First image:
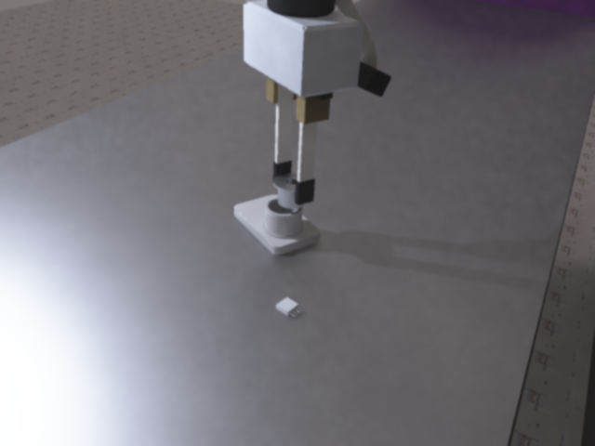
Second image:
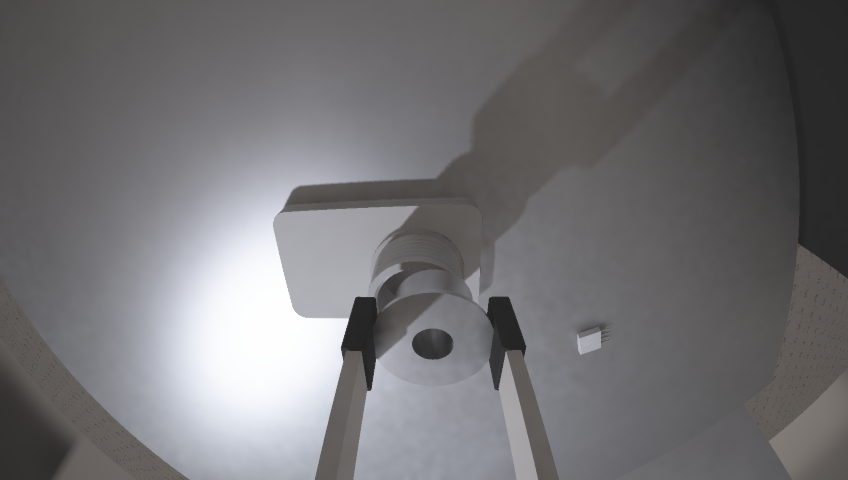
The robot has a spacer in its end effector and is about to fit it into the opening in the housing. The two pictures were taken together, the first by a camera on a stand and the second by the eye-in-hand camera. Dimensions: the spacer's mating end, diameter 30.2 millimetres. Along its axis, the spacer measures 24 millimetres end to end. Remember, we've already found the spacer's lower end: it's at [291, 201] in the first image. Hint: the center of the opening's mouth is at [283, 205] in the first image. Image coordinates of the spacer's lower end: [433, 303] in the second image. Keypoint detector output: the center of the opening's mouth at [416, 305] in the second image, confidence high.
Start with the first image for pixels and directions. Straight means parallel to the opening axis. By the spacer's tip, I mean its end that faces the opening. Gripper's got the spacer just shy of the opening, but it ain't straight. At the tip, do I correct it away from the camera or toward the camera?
Away

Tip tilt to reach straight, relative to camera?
2° away from the camera.

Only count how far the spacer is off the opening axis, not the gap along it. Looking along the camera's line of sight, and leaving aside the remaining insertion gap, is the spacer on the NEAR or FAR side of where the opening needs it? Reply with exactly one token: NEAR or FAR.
NEAR

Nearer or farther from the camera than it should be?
nearer

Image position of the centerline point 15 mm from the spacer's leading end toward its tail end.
[292, 189]

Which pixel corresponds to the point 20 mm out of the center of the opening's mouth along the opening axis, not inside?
[284, 189]

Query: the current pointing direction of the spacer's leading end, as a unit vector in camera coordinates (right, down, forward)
[-0.04, 0.86, 0.51]

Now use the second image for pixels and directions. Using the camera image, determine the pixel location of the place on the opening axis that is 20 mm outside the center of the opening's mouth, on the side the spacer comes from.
[414, 336]

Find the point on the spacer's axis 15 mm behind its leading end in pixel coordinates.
[433, 327]

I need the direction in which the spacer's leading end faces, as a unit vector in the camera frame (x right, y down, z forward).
[0.03, -0.42, 0.91]

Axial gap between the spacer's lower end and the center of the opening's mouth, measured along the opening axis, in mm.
7.1 mm

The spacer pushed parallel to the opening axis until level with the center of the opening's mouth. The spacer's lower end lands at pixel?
[433, 293]

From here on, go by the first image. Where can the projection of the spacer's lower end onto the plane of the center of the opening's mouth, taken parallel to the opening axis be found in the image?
[291, 207]
